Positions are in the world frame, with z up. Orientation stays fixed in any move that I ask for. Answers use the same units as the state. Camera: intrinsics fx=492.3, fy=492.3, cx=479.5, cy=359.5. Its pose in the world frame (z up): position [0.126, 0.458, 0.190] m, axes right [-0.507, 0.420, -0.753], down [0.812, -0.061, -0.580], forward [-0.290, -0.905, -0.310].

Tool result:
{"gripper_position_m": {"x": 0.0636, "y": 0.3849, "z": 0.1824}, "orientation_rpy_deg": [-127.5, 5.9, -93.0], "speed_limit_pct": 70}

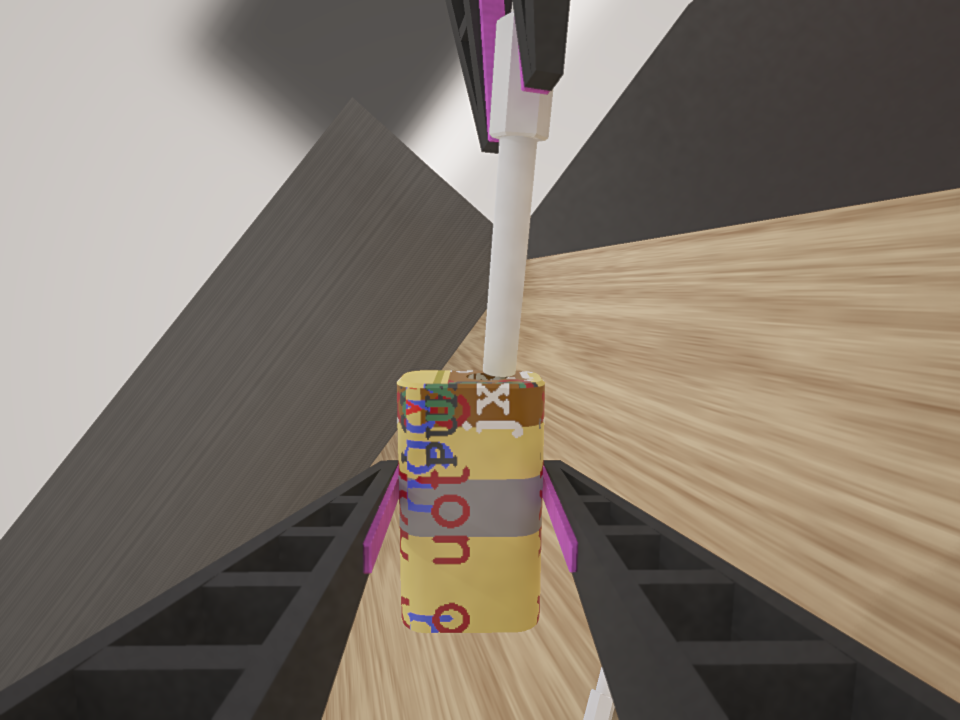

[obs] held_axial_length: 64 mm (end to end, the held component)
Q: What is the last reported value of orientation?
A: [-127.5, 5.9, -93.0]
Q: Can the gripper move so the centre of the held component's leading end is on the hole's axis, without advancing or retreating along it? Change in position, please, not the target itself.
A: {"x": 0.0021, "y": 0.0008, "z": 0.0024}
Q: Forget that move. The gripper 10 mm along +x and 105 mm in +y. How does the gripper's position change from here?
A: {"x": 0.0100, "y": 0.1050, "z": 0.0000}
